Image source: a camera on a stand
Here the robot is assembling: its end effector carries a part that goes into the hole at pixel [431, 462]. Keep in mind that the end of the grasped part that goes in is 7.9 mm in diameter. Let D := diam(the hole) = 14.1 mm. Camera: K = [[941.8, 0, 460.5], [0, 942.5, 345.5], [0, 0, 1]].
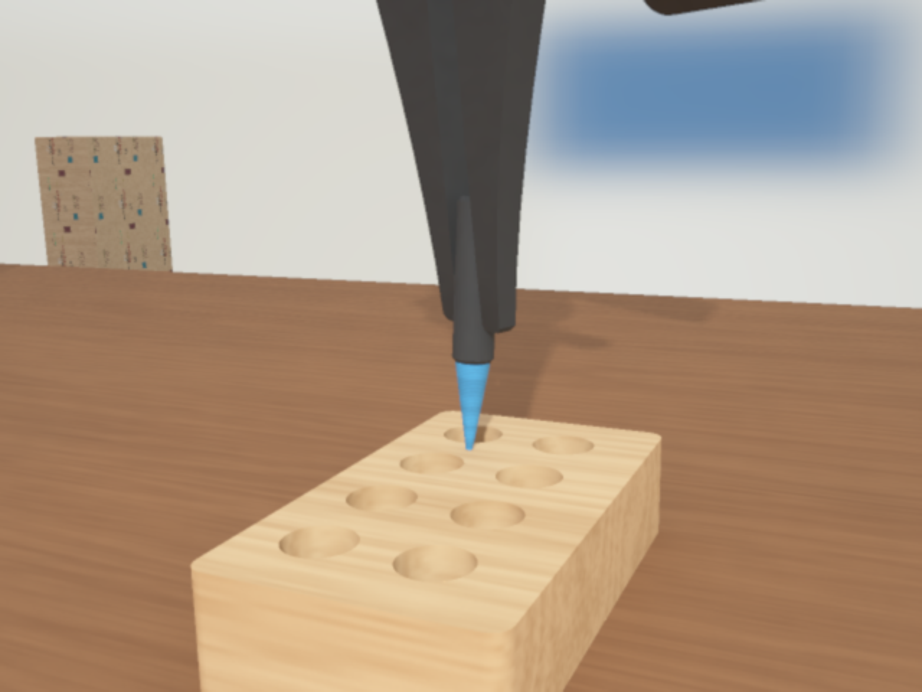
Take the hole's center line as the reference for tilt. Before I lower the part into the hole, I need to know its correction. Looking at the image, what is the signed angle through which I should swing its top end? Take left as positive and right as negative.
3°
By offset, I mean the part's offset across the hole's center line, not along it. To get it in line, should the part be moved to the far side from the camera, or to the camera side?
To the camera side, 8.4 mm.
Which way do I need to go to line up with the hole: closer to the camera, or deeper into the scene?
Closer to the camera.
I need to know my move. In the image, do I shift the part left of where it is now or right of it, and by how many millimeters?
Left of it, 8.3 mm
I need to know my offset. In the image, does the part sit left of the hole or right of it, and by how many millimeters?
Right of it, 8.3 mm
